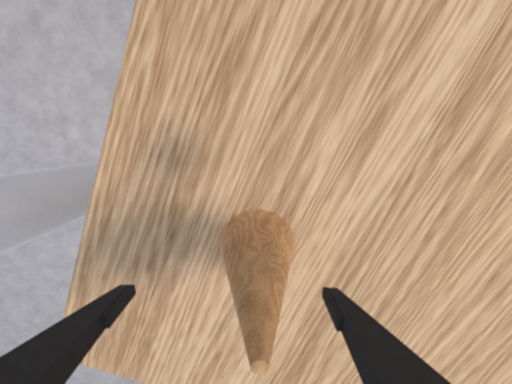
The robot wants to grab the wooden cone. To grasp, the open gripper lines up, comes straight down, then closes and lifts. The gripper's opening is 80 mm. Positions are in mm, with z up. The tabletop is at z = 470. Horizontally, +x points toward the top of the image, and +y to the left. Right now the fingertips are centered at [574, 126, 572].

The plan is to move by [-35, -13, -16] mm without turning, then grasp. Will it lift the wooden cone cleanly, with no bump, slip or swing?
Yes.

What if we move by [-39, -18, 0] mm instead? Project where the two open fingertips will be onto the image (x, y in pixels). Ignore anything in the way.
[185, 357] and [352, 359]

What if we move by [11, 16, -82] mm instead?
[172, 205] and [271, 206]

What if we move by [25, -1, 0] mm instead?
[128, 234] and [329, 237]

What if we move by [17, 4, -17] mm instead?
[142, 233] and [305, 236]
